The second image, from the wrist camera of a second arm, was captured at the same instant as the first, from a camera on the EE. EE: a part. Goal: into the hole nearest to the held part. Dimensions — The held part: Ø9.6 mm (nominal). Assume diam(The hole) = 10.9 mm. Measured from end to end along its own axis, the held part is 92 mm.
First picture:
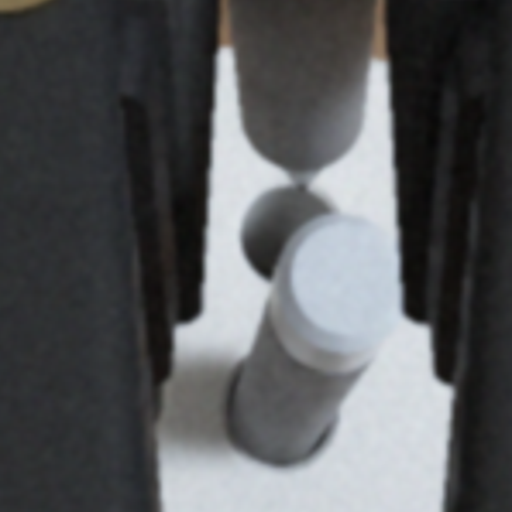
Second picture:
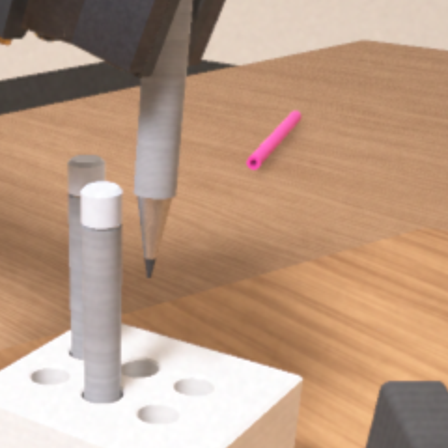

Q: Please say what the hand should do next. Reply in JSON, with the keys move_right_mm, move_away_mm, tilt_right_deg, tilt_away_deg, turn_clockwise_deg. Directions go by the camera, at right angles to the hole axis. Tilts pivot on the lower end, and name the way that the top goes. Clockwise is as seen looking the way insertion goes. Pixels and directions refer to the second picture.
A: {"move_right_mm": 3.3, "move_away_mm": -4.1, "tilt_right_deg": -3, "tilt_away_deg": -5, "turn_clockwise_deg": 0}
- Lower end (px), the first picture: x=302, y=185
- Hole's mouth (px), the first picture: x=289, y=233
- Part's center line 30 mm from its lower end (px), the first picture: x=302, y=59
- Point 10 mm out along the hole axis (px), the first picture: x=298, y=207
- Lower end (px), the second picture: x=148, y=277
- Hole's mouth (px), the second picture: x=158, y=412
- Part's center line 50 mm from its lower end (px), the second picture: x=165, y=48
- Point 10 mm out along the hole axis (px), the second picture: x=159, y=377
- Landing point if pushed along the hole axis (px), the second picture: x=145, y=403
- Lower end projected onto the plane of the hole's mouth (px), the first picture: x=271, y=280
